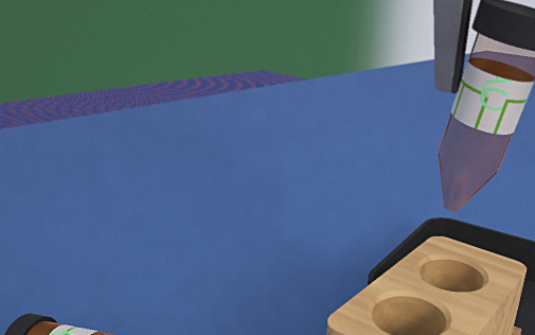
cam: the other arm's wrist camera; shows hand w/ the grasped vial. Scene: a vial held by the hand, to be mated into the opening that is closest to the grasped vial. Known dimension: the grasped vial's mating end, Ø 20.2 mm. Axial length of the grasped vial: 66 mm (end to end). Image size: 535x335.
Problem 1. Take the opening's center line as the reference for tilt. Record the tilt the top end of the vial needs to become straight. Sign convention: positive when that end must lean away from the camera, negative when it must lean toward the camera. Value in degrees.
5°
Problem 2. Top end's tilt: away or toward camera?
toward
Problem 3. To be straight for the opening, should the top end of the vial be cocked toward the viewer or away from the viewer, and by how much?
Away from the viewer, 5°
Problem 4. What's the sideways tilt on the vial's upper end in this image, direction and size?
Right, 10°
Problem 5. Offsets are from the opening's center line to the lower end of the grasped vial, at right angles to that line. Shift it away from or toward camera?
Away
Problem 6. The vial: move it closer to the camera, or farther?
Farther
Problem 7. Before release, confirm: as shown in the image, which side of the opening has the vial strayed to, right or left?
Left
